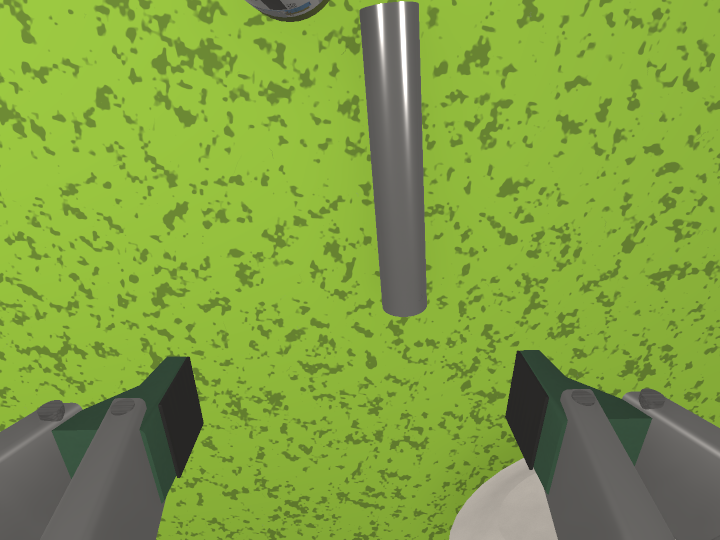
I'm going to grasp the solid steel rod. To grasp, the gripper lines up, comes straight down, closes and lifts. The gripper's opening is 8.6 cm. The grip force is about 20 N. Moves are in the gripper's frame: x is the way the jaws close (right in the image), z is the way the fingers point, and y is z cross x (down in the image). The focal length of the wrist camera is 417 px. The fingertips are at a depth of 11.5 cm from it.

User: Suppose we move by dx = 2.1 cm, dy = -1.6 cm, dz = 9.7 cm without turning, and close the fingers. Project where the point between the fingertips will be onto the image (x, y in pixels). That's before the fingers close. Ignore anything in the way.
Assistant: [395, 222]

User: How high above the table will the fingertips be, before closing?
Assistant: 1.6 cm

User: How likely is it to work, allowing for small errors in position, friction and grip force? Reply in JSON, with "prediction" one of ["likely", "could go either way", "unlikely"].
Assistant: {"prediction": "could go either way"}
